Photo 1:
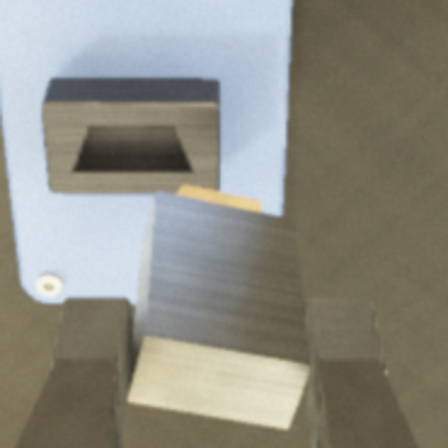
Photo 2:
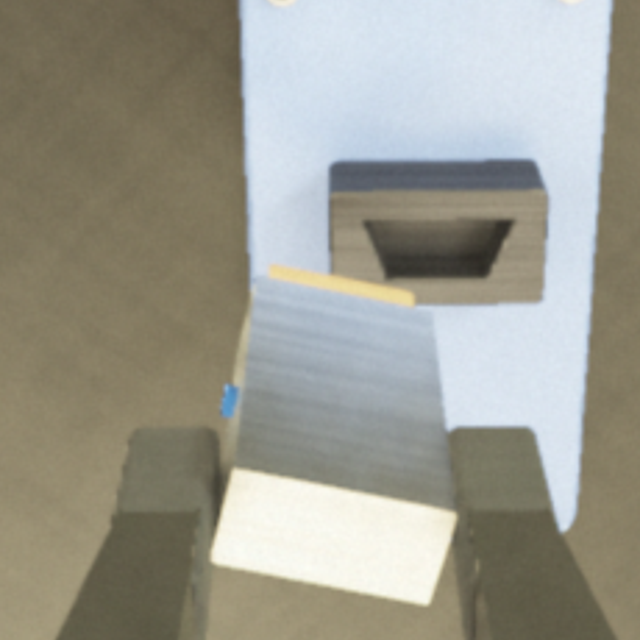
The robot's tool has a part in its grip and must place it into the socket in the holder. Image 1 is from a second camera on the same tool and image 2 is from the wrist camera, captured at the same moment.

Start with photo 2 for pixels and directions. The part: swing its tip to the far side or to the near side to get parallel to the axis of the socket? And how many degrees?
near side, 0.1°
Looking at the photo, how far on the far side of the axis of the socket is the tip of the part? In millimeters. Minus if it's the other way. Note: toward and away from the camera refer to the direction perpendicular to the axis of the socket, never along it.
-3
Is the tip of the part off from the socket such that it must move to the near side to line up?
no
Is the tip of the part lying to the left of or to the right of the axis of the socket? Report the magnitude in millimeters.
left, 14 mm
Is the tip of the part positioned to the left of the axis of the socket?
yes
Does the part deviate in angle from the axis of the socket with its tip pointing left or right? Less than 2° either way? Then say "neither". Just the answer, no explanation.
neither
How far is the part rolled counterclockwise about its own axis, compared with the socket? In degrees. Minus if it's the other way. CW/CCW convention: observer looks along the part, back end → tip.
-13.6
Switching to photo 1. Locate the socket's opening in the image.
[132, 151]
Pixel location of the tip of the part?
[216, 210]
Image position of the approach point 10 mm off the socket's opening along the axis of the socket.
[127, 183]
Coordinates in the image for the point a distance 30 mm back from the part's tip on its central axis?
[218, 336]
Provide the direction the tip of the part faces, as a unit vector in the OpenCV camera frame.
[-0.02, -0.55, 0.84]
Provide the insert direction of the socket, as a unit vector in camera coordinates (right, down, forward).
[-0.01, -0.55, 0.84]
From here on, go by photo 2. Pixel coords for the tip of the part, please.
[334, 301]
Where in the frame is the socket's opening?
[438, 250]
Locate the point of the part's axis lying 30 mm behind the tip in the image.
[333, 470]
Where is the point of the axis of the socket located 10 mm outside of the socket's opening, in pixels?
[444, 292]
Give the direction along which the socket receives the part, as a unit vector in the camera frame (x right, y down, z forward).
[0.01, -0.34, 0.94]
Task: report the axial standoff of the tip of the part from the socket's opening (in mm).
15 mm
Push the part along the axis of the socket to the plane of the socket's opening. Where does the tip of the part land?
[333, 239]
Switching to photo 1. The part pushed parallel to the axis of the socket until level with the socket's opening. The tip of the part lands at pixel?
[216, 161]
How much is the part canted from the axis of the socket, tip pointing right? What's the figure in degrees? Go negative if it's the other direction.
-0.7
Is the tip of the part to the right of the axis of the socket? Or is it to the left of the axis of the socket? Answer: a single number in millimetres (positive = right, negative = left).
14
